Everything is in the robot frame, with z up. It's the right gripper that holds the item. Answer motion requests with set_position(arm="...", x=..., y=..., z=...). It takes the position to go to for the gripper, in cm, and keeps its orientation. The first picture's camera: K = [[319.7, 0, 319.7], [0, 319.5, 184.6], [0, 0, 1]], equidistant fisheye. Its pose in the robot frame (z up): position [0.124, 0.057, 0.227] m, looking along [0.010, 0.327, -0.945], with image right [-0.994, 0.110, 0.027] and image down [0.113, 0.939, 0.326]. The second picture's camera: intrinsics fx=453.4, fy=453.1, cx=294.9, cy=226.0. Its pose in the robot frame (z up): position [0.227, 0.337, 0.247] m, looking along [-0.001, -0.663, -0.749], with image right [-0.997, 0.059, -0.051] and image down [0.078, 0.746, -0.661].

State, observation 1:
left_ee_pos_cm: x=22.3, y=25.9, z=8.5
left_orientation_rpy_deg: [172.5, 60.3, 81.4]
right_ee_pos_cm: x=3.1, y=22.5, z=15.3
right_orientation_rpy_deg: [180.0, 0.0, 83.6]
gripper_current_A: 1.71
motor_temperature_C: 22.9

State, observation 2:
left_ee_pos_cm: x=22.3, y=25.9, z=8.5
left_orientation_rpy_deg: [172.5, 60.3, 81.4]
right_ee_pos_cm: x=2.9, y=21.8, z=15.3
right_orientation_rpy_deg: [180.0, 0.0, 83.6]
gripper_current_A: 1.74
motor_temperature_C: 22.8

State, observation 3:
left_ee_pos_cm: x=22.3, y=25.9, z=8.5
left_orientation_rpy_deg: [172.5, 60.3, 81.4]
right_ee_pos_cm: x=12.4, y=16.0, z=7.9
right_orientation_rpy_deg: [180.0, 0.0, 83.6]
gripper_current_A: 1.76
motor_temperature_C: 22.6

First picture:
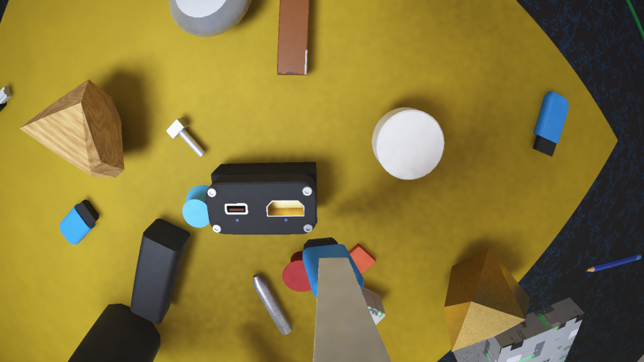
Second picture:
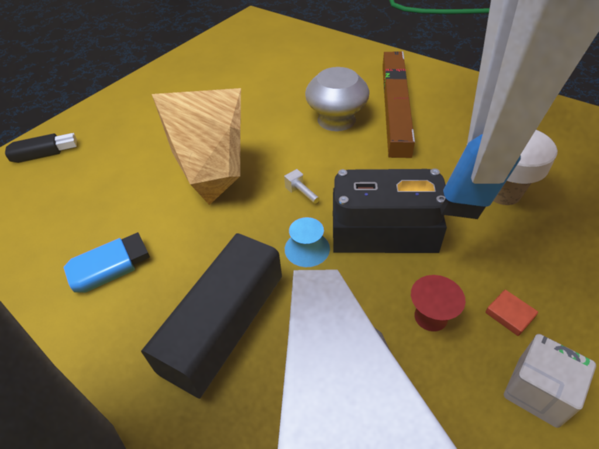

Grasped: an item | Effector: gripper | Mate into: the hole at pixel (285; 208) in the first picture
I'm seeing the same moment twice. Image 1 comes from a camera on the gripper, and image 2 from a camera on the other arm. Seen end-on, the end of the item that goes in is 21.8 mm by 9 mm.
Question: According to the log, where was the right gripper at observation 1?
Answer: x=3.1, y=22.5, z=15.3
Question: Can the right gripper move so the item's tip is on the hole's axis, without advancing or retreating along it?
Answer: set_position(arm="right", x=14.3, y=13.3, z=7.9)
